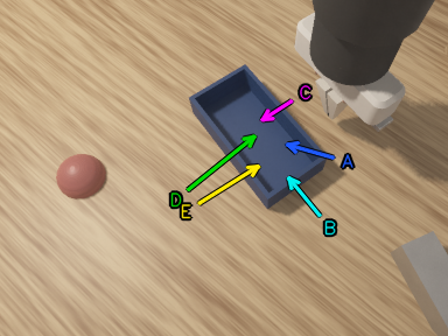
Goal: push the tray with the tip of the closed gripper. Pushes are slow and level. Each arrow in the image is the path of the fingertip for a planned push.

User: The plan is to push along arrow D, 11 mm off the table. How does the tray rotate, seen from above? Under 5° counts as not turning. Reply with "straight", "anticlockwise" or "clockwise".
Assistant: straight
